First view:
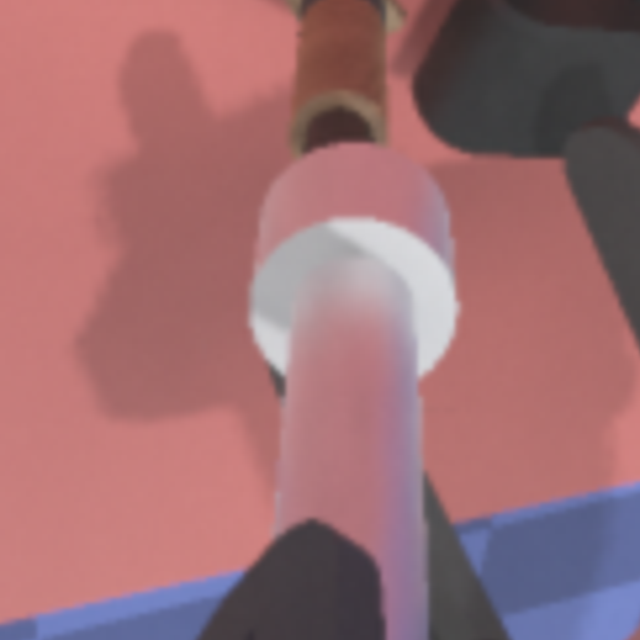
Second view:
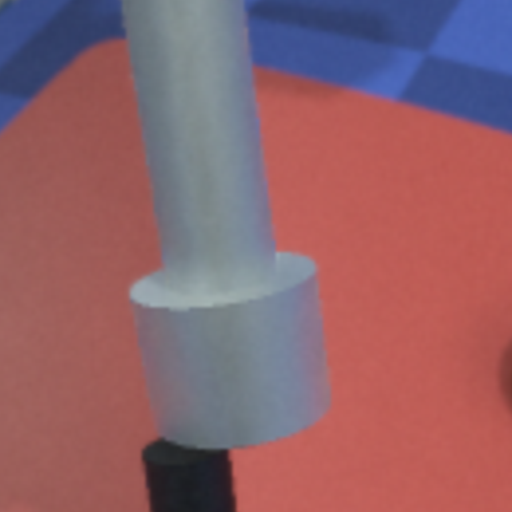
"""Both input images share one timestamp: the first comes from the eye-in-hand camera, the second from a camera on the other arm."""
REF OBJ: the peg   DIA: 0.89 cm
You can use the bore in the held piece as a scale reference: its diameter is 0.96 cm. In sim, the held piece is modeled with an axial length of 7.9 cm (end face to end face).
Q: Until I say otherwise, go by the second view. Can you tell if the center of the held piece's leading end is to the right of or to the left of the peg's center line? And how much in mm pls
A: Right, 6 mm
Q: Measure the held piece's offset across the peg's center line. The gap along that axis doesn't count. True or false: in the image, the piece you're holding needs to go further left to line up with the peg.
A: True
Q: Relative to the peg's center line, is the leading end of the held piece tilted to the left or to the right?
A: Right
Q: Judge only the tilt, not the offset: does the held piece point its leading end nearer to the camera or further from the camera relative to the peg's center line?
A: Further
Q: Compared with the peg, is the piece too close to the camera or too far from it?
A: Too far
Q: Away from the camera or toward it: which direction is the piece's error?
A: Away from the camera.
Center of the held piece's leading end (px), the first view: (355, 226)
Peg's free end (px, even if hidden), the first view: (334, 300)
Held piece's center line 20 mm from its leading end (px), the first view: (352, 342)
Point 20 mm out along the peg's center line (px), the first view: (331, 410)
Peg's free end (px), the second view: (185, 447)
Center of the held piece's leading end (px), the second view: (242, 412)
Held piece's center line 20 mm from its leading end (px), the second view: (215, 228)
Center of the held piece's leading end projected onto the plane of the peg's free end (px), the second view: (243, 419)
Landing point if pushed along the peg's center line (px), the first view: (355, 223)
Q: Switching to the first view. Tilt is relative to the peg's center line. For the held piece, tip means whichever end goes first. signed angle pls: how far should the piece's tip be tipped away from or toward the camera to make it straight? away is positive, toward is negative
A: +4.0°
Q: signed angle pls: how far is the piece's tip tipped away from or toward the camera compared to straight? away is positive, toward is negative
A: -4.0°
